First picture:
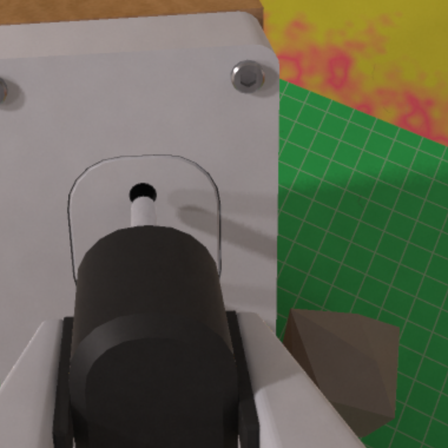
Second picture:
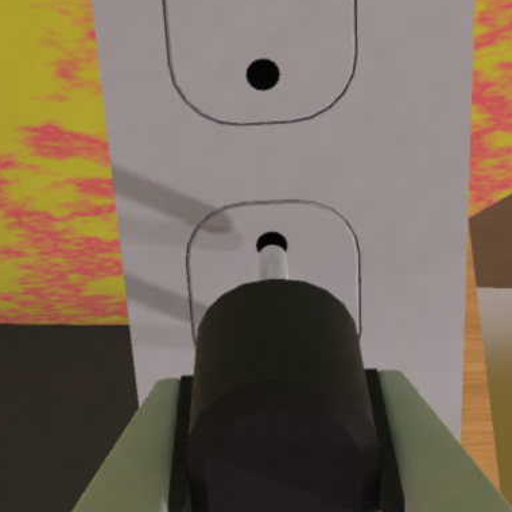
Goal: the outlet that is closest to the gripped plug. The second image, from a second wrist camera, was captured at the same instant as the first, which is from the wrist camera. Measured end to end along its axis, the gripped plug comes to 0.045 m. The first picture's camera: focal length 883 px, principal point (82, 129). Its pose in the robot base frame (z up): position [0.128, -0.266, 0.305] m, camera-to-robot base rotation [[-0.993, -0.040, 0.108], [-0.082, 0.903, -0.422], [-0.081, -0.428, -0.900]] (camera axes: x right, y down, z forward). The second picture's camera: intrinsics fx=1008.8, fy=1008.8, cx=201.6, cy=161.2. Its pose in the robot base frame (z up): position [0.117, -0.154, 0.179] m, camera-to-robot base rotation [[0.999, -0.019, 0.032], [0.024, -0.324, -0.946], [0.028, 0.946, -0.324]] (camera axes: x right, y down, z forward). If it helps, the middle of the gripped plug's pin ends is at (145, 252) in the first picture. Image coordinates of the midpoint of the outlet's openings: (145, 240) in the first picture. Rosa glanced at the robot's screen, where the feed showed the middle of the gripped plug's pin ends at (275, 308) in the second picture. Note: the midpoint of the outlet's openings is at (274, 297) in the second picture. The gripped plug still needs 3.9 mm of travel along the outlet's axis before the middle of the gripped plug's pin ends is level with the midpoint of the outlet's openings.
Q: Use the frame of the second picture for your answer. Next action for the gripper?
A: It's lined up and straight, so slide it straight in.
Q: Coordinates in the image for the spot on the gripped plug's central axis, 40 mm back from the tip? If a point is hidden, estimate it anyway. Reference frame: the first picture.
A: (153, 399)
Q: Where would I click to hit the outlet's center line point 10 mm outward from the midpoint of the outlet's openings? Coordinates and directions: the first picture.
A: (146, 269)
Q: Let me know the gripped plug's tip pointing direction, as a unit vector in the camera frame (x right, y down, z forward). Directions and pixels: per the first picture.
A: [0.04, -0.39, 0.92]
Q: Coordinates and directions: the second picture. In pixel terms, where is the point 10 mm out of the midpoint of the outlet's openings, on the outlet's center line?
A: (276, 330)
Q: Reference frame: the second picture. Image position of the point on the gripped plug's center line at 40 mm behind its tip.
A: (283, 477)
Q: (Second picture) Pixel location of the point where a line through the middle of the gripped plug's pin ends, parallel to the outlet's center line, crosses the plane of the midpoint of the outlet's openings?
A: (274, 296)
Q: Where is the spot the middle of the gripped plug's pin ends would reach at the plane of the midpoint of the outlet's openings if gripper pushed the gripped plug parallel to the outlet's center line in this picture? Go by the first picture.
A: (145, 241)
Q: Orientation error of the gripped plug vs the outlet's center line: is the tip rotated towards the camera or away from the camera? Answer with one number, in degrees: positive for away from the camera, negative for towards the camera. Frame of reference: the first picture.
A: 0
